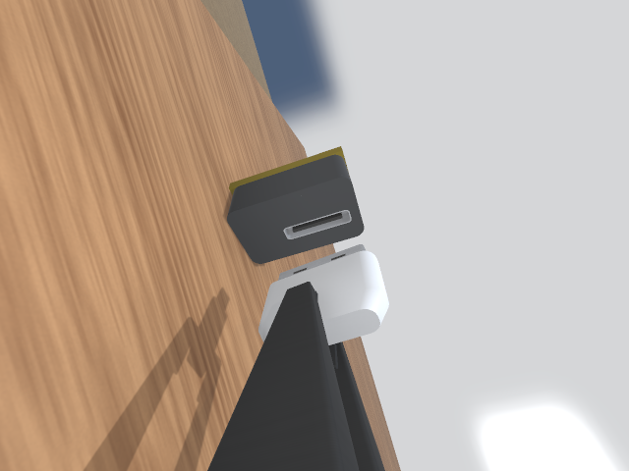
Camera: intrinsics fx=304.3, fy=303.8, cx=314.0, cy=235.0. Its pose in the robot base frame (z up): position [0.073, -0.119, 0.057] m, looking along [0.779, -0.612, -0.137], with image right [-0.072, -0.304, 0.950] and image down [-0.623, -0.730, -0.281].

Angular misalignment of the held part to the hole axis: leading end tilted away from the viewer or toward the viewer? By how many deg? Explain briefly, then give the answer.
If it were straight, the held part would be seen about 45° from end-on
It's seen about 34° from end-on
Its rear end leans 45 - 34 = 11° toward the viewer, so its leading end points away from the viewer
Final answer: 11° away

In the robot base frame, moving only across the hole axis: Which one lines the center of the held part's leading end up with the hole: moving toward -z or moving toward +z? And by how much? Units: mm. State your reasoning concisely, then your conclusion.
Move to the right ≈ 0.1 mm, along [0.00, -0.20, 0.98]
Move away from the viewer ≈ 14.2 mm, along [0.00, -0.98, -0.20]
z: 0.1 × 0.98 + 14.2 × -0.2 = -2.7 mm
Final answer: 2.7 mm -z

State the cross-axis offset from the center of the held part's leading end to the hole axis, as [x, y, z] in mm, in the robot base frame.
[0.0, -13.9, -2.7]

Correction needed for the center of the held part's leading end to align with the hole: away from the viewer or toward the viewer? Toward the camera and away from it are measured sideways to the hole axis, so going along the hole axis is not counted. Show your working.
Leading end at [322, 265], hole at [317, 225]
Gap along the axis ≈ 42.5 mm
Pushed straight in, it lands at [314, 200]
Its miss has a component of 24.7 px toward the viewer
Scale that way ≈ 1.74 px/mm
Offset = 24.7 / 1.74 = 14.2 mm
Final answer: away

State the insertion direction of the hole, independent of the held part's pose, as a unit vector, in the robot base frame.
[1.00, 0.00, 0.00]

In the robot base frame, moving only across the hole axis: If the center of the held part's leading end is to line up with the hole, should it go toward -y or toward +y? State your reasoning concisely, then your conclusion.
Move to the right ≈ 0.1 mm, along [0.00, -0.20, 0.98]
Move away from the viewer ≈ 14.2 mm, along [0.00, -0.98, -0.20]
y: 0.1 × -0.2 + 14.2 × -0.98 = -13.9 mm
Final answer: -y

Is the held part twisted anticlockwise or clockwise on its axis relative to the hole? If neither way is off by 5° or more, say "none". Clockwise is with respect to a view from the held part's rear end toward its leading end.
anticlockwise

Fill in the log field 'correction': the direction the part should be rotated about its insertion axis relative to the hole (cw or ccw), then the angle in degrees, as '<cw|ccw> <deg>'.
cw 7

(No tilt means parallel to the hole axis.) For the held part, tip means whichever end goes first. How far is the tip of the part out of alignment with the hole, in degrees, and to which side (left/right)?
5 degrees, right

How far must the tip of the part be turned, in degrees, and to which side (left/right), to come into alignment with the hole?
5 degrees, left
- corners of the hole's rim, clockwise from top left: [283, 229], [347, 210], [350, 220], [288, 239]
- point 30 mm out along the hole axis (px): [323, 268]
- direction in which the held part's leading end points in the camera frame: [0.04, -0.48, 0.88]
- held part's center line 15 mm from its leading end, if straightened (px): [327, 299]
